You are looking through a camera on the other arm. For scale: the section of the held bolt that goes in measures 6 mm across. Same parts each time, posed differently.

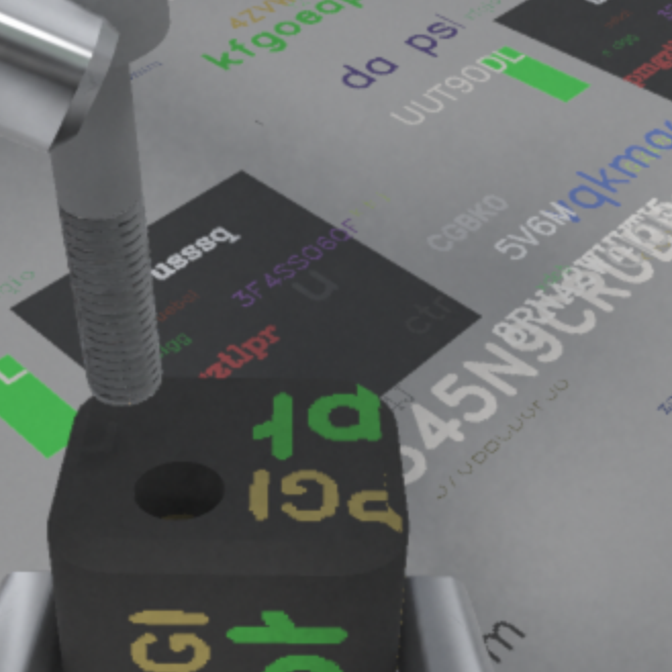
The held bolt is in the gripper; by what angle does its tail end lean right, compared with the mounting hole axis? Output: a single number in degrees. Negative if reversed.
-2

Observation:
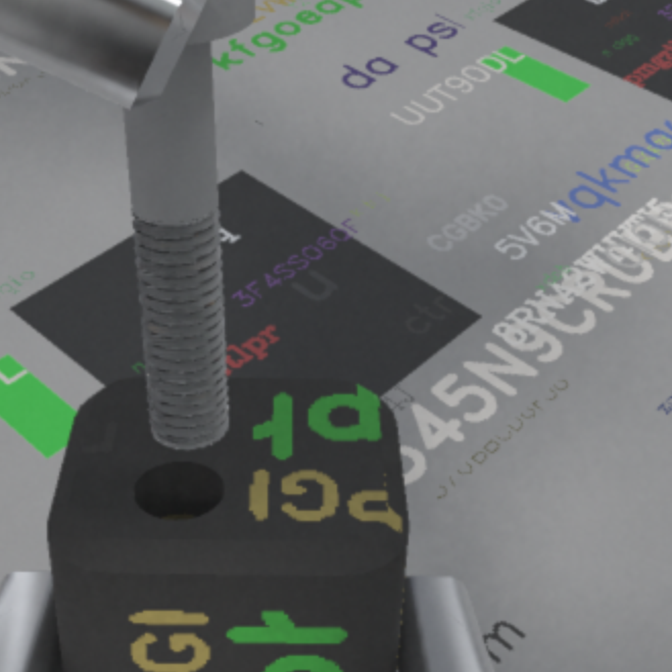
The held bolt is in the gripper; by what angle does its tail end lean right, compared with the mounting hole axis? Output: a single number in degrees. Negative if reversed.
-1
